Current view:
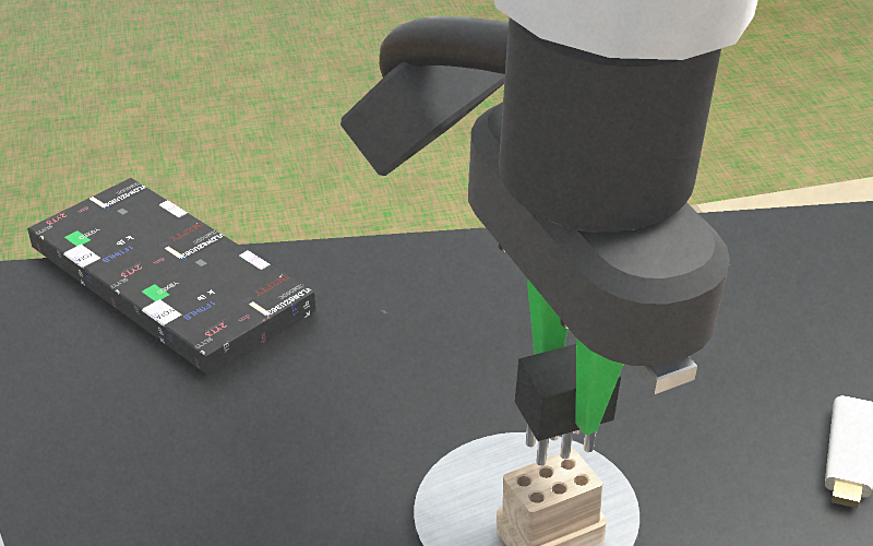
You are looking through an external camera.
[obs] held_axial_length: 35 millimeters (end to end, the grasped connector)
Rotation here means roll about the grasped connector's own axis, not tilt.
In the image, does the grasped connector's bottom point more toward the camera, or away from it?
Away

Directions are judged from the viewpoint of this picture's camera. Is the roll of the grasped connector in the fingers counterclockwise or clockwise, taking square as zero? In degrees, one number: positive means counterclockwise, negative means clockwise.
-6

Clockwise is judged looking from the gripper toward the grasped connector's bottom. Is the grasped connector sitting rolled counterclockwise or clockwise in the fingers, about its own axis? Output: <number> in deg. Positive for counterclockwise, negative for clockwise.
-6
